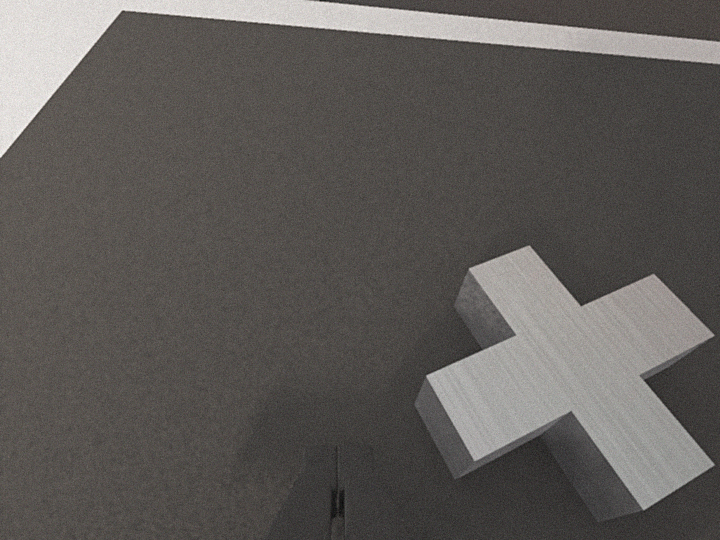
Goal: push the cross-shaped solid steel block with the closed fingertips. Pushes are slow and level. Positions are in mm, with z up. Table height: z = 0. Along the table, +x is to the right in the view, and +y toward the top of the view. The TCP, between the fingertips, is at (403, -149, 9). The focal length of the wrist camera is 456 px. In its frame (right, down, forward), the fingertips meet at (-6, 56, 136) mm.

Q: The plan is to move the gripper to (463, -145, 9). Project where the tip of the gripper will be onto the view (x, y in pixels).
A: (530, 443)

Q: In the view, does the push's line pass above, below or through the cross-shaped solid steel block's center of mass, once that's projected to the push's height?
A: Below it

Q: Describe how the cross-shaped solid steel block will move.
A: It slides, and turns counterclockwise by about 20° (seen from above).
